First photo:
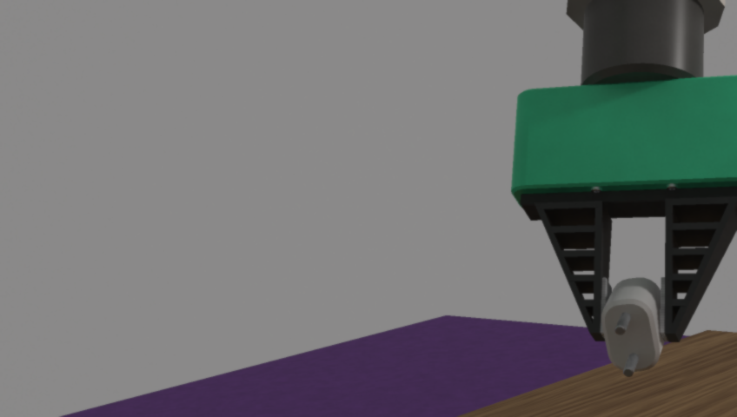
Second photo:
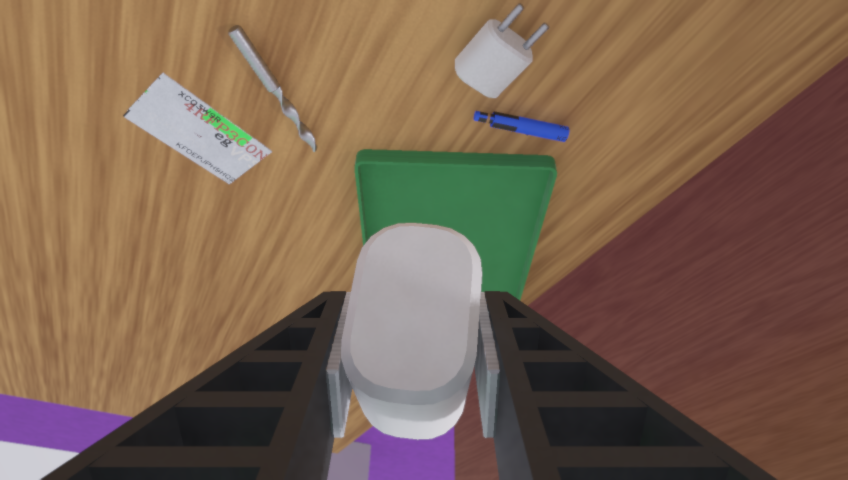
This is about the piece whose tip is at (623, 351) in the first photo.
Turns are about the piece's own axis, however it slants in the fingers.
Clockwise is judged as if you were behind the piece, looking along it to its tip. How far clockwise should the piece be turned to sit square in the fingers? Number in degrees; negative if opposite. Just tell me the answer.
-6

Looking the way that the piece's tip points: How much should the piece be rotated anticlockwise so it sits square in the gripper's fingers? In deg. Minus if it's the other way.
6
